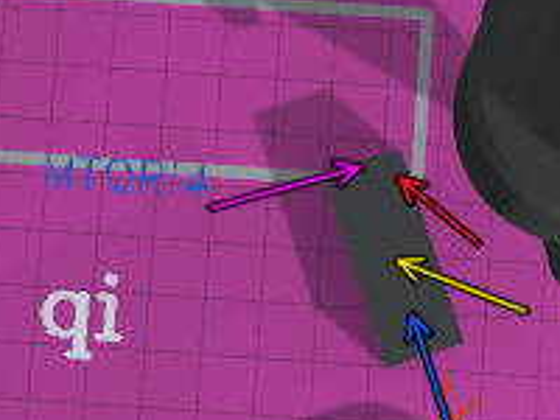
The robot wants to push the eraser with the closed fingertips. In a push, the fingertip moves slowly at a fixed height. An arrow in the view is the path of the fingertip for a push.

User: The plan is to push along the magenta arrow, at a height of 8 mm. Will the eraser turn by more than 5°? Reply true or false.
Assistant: true

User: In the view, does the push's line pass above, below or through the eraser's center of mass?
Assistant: Above it

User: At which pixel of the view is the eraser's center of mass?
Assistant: (393, 258)

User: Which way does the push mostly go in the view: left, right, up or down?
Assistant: right

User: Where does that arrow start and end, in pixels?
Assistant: From (211, 207) to (358, 167)
